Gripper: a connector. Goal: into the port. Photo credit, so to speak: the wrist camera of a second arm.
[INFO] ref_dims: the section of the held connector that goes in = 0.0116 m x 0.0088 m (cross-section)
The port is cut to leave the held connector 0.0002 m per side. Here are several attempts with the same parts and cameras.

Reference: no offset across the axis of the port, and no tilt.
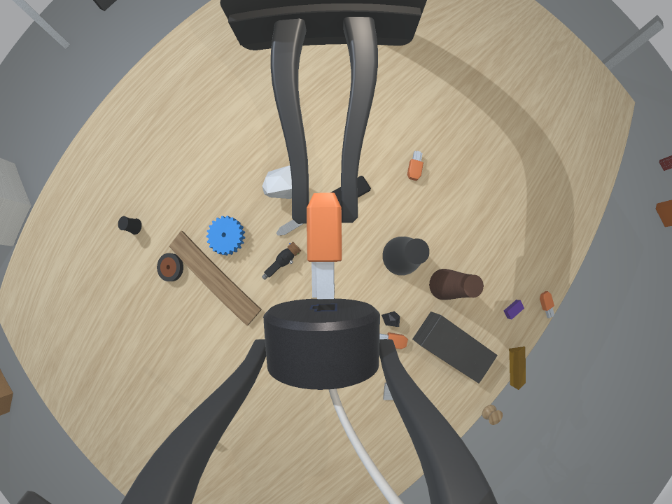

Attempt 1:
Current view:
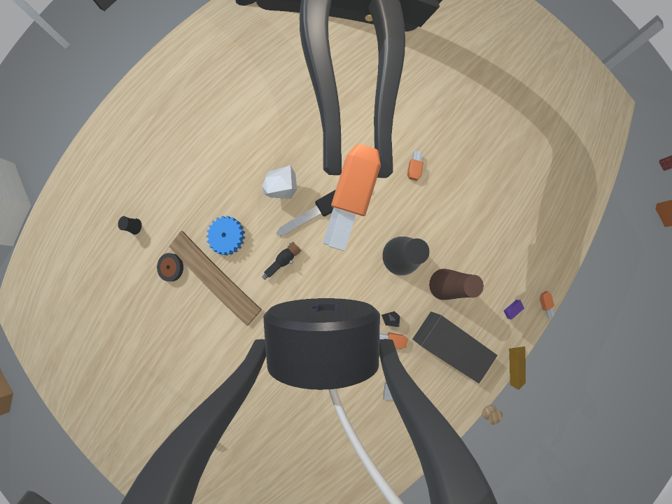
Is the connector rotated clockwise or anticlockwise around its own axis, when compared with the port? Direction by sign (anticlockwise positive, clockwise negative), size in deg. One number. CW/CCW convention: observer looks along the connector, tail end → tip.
4

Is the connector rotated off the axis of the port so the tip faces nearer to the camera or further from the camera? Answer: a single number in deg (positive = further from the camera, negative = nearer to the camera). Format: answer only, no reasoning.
7
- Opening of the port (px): (326, 307)

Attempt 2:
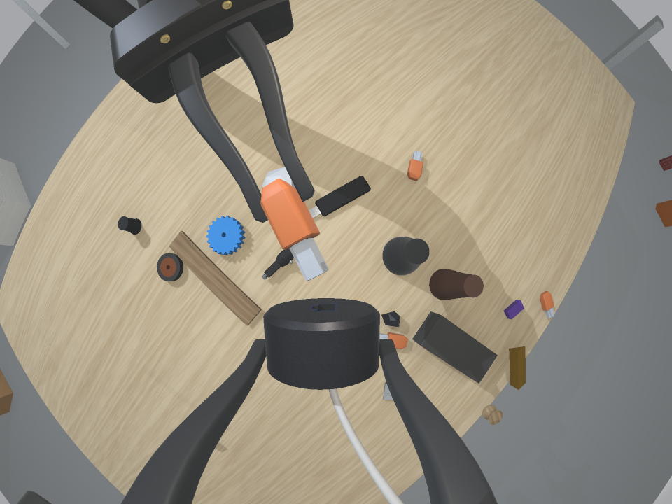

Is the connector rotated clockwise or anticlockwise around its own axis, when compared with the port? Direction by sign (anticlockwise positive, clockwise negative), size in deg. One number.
-9

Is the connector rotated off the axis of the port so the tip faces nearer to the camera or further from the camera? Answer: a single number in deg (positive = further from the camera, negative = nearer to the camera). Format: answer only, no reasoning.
-4

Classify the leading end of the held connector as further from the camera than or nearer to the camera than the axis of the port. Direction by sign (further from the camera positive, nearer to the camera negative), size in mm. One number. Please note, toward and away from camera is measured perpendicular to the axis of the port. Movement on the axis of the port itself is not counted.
-0.7
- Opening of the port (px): (326, 307)

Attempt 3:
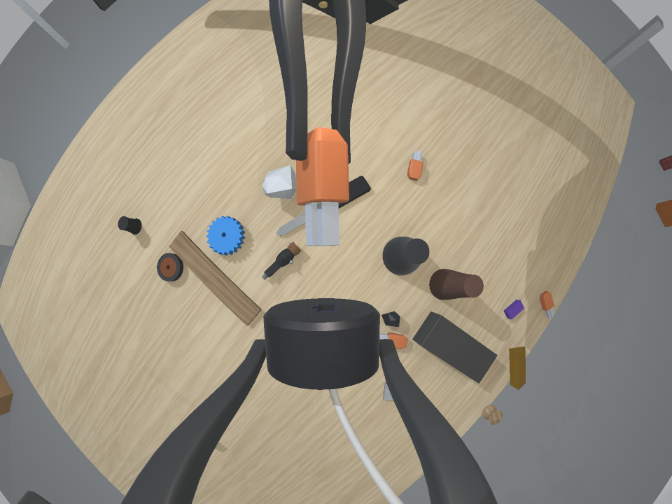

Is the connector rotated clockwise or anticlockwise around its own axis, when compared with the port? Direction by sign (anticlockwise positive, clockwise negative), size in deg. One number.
32

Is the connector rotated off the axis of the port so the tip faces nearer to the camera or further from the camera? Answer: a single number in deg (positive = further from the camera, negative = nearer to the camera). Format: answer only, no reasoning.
2

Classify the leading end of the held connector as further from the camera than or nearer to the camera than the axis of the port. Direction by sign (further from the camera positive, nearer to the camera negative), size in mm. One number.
-13.5
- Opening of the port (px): (326, 307)

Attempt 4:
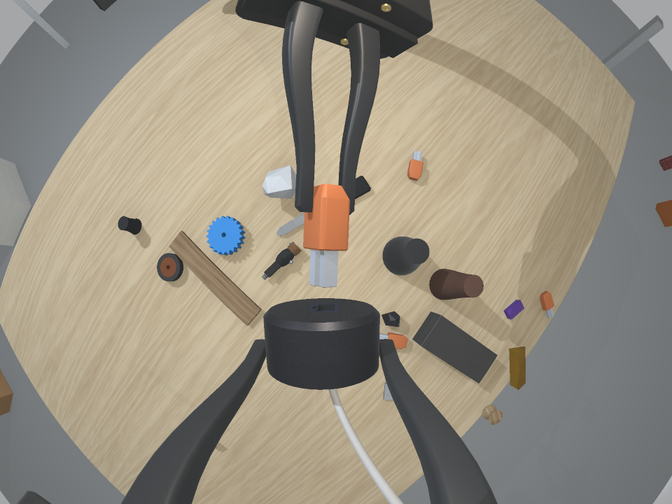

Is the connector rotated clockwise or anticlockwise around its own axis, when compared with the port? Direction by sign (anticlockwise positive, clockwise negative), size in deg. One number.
31

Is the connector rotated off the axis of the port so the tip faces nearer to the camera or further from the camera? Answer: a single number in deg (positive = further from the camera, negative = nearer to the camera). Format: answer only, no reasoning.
1

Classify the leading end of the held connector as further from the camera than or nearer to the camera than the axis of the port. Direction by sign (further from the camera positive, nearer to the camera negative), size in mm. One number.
4.1
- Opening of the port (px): (326, 307)

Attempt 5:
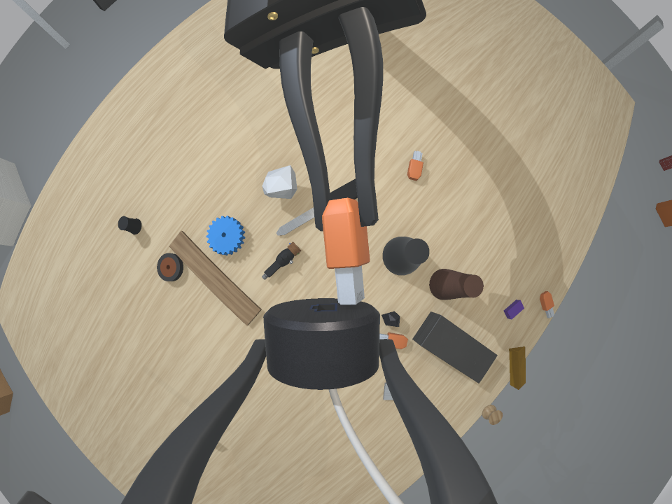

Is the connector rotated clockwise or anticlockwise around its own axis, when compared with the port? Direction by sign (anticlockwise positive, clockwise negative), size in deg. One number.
-22

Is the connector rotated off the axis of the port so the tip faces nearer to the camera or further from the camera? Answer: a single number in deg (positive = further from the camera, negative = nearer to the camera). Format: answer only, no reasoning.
0

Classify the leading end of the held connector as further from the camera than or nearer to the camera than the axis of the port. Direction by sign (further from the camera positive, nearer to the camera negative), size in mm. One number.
-0.5
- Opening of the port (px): (326, 307)

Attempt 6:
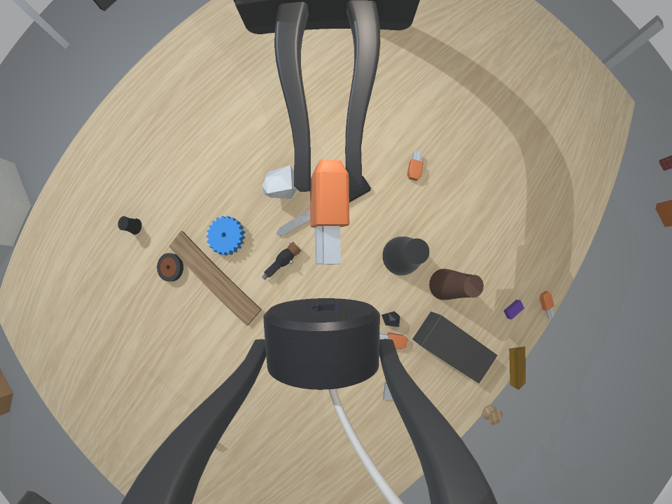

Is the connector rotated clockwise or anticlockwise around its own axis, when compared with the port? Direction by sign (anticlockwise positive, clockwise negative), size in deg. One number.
14

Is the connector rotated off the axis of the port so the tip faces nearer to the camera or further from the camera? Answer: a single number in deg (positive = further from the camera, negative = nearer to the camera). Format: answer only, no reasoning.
0

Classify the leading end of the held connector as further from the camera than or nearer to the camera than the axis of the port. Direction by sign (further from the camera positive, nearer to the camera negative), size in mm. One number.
1.0
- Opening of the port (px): (326, 307)
